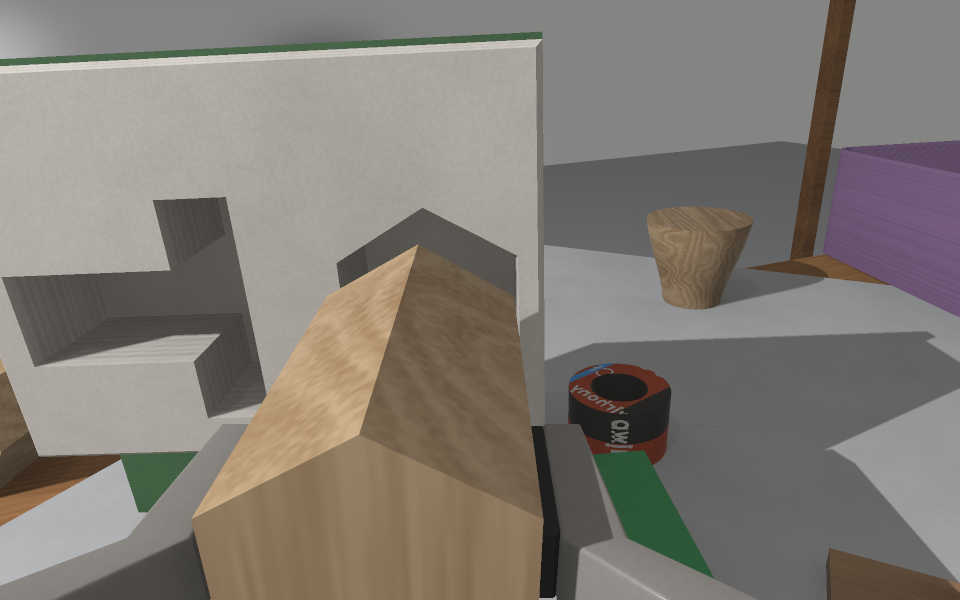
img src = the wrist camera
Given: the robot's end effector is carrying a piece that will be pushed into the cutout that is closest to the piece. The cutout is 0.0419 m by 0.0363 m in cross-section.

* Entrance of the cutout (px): (430,308)
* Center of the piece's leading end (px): (422,343)
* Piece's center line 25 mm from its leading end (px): (407,420)
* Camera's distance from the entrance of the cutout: 12.3 cm
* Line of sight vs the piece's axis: 28°
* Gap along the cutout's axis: 12 mm
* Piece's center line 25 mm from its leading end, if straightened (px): (405,416)
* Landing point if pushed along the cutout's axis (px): (428,319)
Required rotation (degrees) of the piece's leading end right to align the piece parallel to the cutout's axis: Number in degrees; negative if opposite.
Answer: 1
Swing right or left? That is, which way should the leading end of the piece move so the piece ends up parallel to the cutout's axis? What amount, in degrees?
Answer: 1° right
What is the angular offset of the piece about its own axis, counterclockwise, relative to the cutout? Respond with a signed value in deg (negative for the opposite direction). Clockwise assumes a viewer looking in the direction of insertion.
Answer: -3
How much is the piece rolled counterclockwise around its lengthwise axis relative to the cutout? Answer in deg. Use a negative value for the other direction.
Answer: -3
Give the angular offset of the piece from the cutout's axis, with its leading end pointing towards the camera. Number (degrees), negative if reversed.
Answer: 1
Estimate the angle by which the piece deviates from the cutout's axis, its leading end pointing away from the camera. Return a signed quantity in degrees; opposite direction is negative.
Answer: -1
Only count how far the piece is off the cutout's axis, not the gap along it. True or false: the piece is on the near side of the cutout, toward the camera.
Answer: False
